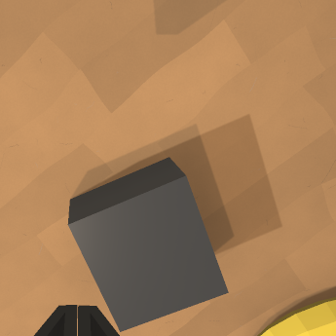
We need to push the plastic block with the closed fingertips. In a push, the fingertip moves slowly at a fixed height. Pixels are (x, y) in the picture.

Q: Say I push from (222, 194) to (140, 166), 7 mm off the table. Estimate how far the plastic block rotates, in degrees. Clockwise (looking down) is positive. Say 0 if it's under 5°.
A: -35

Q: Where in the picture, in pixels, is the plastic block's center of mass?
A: (145, 243)

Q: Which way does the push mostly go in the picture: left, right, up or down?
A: left
